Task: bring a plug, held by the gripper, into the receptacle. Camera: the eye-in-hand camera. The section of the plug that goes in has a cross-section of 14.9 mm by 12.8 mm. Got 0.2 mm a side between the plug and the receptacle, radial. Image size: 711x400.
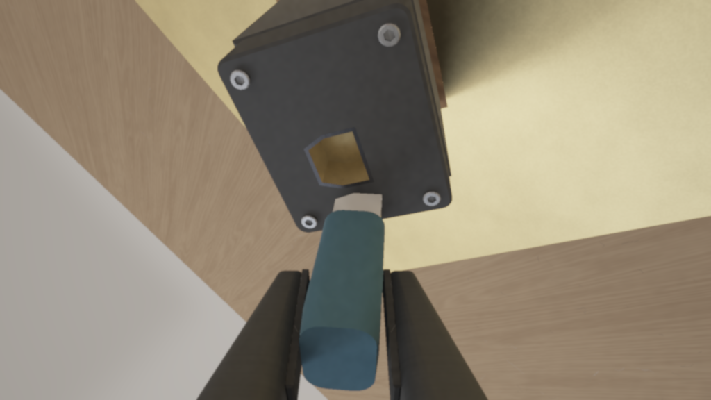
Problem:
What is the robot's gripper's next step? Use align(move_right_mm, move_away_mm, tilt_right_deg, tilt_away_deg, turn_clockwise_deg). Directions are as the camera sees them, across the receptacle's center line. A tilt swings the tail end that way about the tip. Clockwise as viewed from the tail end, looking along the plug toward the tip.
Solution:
align(-8.4, -14.1, 0, 3, -18)
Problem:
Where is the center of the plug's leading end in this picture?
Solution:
[358, 214]
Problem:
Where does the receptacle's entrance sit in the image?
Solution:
[337, 161]
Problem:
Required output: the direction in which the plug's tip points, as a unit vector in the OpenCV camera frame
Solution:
[0.09, -0.56, 0.83]
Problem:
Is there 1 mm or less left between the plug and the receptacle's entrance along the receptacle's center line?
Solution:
no
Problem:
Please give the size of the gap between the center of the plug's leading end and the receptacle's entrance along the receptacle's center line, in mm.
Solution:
3 mm
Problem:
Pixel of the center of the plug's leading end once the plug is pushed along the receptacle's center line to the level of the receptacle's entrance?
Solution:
[359, 207]
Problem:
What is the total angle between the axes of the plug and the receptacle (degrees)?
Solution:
3°
